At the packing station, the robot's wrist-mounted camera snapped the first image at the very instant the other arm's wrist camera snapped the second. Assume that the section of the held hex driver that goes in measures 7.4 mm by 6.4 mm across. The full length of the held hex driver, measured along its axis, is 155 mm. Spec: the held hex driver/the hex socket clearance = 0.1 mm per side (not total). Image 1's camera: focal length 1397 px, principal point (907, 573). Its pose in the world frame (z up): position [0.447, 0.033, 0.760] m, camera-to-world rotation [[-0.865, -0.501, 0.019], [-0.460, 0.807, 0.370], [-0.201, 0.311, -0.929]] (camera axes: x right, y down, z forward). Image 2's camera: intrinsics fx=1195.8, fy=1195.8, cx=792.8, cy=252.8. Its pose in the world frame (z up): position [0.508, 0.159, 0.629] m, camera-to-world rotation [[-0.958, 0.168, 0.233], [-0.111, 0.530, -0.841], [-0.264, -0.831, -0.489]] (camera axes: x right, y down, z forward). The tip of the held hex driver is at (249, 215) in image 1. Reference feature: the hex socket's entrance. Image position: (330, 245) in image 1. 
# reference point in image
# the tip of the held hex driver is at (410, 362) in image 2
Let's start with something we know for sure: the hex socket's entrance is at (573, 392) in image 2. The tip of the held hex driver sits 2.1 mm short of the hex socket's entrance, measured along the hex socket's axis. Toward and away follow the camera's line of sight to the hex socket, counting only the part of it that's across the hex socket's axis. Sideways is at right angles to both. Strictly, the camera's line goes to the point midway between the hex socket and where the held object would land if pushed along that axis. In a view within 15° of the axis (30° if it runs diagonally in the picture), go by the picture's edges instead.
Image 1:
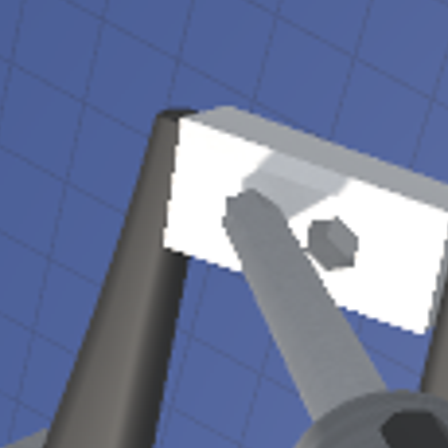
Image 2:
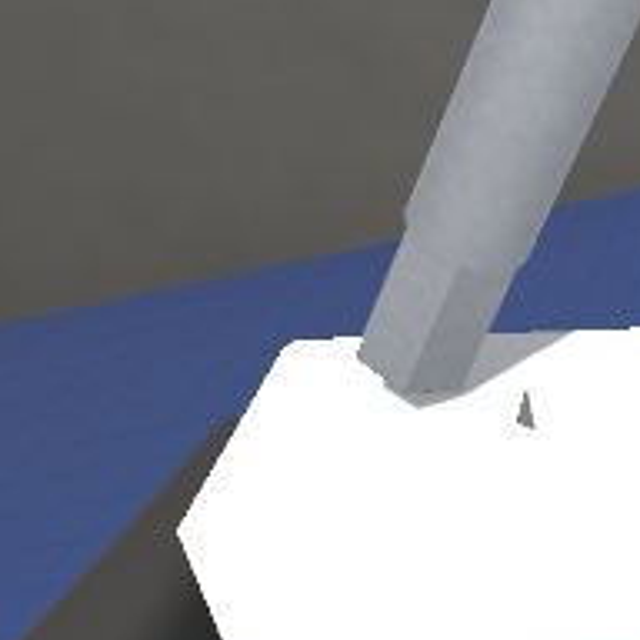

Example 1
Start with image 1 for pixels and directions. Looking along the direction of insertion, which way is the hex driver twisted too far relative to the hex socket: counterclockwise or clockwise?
counterclockwise

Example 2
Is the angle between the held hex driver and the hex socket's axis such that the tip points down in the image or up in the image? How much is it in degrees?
Up, 17°

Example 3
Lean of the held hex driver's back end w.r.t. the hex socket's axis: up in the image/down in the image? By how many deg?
Down, 17°

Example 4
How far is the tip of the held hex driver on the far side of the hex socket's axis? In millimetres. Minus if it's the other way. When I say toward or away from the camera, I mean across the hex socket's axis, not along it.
+6.4

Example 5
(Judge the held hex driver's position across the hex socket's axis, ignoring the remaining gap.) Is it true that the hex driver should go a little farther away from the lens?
No

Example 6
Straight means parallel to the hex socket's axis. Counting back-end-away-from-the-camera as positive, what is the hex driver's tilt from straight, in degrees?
-25 degrees

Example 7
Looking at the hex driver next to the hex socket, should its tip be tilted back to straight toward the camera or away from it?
Its tip should be tilted back toward the camera.

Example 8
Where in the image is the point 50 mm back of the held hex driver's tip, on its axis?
(318, 343)

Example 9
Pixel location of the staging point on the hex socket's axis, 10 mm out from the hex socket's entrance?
(301, 261)

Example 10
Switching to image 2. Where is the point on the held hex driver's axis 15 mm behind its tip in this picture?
(498, 163)

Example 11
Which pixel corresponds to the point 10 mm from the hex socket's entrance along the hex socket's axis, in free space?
(550, 256)

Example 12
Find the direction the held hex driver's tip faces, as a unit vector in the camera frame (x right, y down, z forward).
[-0.46, 0.79, 0.40]

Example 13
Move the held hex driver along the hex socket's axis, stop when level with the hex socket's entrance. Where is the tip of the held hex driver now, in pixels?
(417, 388)

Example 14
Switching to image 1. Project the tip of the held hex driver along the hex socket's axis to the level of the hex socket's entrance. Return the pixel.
(256, 212)

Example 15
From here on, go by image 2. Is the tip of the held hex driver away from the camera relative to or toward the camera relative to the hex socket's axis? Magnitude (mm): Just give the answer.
Away, 4.0 mm

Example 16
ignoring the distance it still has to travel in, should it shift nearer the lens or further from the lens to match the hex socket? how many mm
nearer the lens, 4.0 mm
